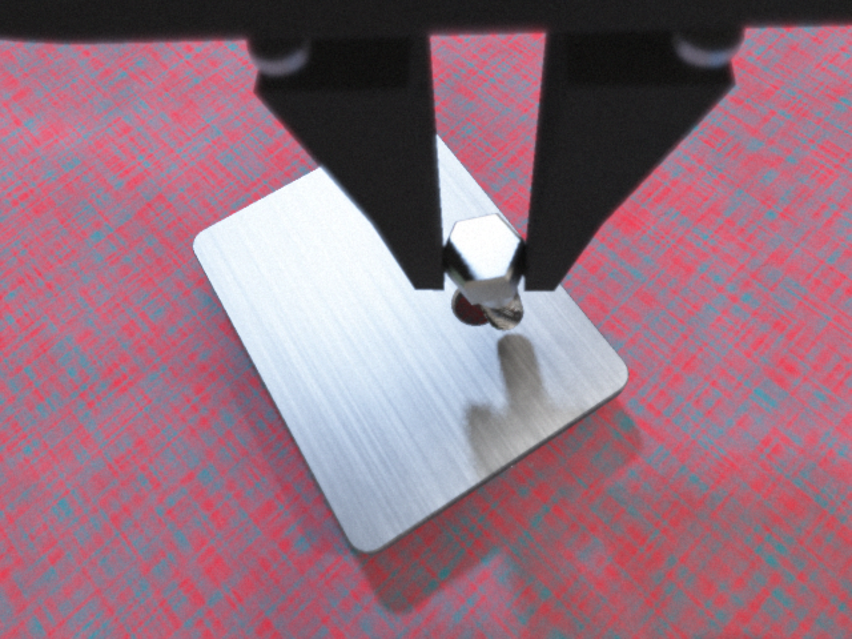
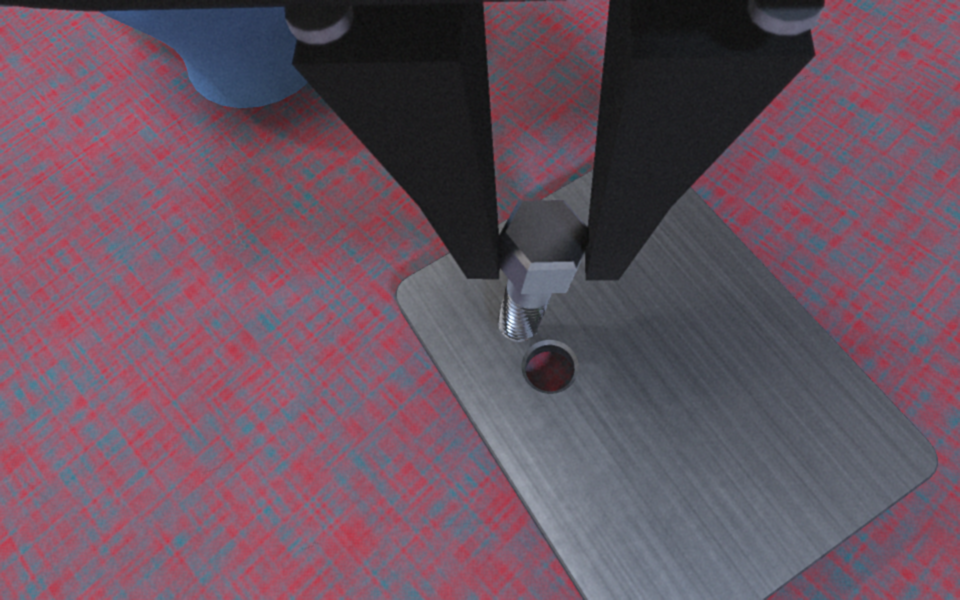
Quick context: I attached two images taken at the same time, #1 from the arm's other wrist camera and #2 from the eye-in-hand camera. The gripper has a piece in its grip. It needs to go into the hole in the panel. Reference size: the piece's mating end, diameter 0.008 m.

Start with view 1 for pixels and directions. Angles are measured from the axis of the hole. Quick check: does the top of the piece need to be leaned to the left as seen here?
No.
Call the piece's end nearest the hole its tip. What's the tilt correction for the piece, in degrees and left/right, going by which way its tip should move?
9° left
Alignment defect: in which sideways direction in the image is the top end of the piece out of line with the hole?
Left
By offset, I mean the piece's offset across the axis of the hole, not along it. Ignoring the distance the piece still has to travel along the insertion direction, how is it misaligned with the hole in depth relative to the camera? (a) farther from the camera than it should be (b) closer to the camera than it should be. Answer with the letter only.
b
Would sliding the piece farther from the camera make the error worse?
No
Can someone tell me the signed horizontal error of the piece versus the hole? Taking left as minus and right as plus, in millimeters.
+6.2 mm
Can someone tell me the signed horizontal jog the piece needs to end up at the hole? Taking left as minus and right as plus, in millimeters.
-6.2 mm
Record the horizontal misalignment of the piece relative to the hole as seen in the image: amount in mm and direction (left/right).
6.2 mm right
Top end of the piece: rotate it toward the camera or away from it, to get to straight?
Away
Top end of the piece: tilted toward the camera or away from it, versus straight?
Toward
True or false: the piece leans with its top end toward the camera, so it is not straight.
True
